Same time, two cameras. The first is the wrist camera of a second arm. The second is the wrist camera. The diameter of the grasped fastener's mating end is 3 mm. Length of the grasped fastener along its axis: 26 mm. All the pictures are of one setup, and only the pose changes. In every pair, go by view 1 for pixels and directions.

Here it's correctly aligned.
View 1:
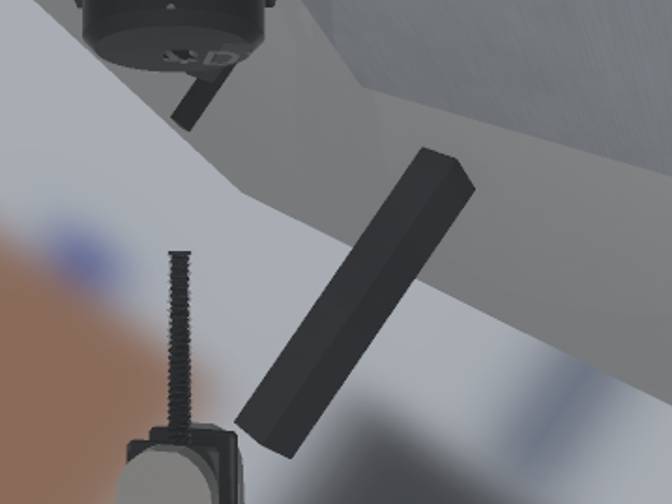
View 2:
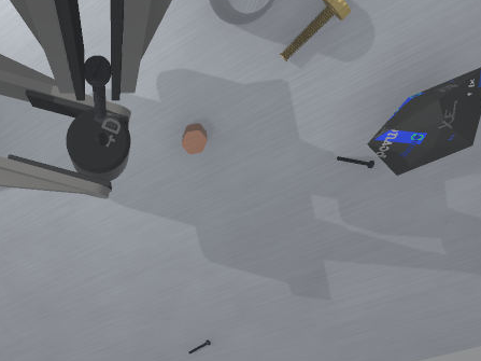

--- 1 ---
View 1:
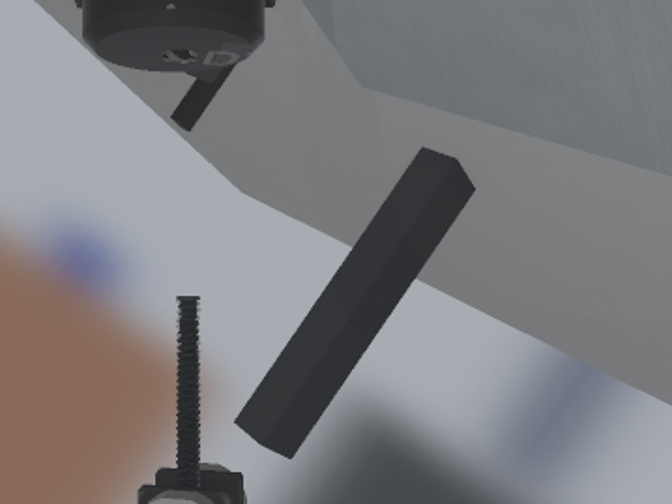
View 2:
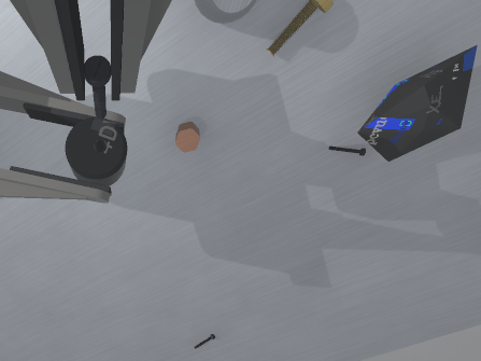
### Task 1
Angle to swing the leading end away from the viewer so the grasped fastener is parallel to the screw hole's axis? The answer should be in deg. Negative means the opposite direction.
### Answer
0
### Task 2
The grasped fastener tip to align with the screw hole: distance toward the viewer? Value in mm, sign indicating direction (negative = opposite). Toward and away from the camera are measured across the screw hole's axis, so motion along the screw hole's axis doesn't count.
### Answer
0.7
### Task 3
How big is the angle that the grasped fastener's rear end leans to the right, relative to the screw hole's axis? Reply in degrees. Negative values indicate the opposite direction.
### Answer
0
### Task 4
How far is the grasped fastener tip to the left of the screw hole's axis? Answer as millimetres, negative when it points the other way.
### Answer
-1.0
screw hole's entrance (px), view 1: [179, 54]

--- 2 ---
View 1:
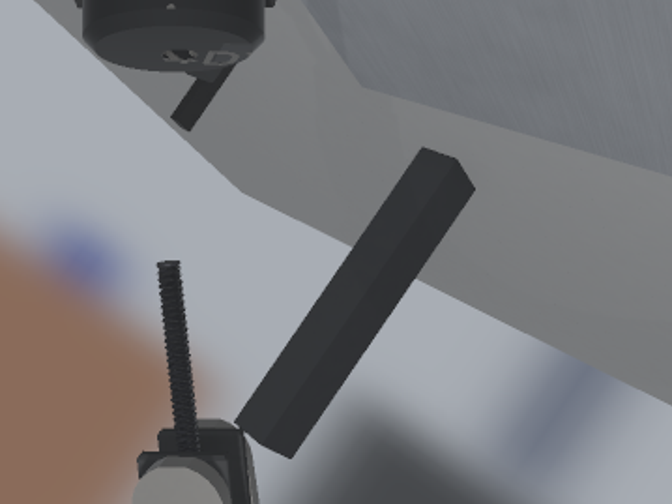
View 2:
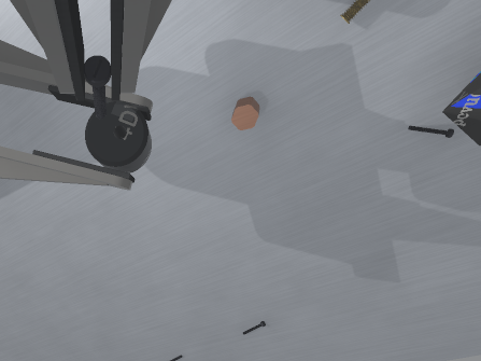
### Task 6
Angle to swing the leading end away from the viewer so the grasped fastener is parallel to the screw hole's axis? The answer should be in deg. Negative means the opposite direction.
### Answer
8
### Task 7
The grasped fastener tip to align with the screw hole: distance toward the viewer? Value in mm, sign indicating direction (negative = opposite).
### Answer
-1.5
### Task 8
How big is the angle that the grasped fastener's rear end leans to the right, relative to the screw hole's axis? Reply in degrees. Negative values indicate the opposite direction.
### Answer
6
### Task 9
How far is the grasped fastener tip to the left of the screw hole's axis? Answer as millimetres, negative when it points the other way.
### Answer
1.3
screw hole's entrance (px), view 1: [179, 54]

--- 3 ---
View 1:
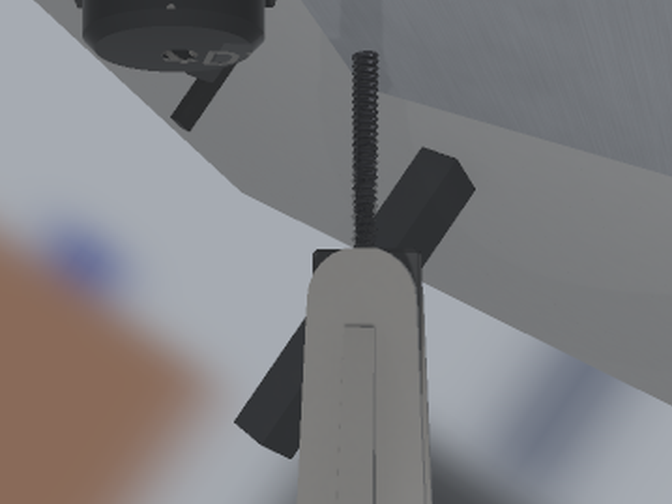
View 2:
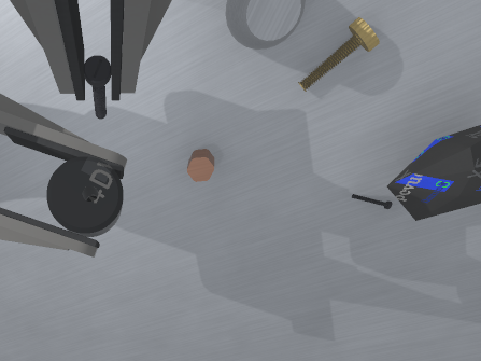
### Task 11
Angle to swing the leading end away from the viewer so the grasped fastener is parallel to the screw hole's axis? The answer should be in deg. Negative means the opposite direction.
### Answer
0
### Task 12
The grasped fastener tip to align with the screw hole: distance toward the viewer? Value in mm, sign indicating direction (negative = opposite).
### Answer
-2.1
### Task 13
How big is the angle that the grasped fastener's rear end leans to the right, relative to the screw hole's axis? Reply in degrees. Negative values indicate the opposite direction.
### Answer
0
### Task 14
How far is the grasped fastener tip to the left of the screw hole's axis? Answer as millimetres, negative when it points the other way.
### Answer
-21.0
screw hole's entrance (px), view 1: [179, 54]

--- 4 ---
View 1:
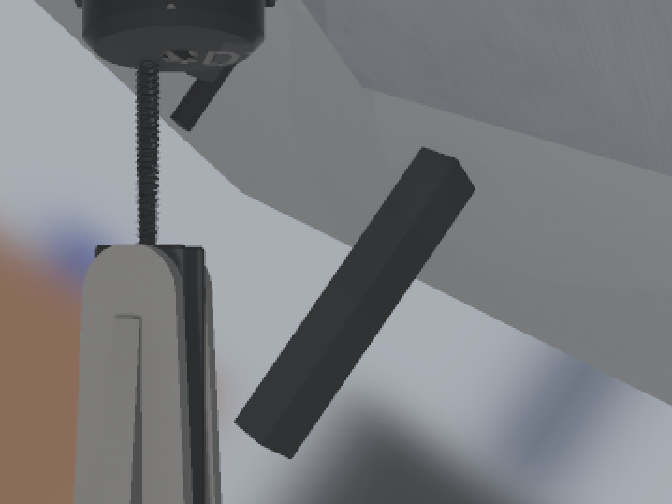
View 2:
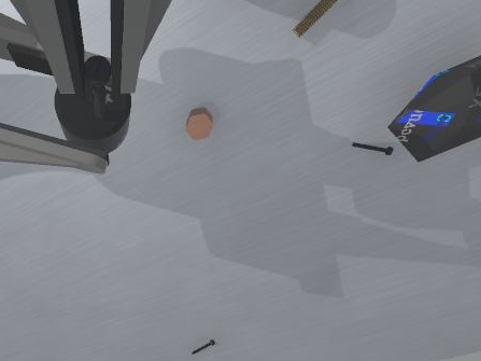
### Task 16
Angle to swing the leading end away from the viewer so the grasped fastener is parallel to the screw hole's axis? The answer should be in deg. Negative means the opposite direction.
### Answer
0
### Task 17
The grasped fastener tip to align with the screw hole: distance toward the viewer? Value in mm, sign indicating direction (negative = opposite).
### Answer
2.0
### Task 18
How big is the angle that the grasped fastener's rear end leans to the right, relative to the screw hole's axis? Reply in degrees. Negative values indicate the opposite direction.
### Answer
0
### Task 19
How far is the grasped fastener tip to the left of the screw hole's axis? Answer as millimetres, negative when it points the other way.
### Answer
3.8
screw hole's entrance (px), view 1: [179, 54]
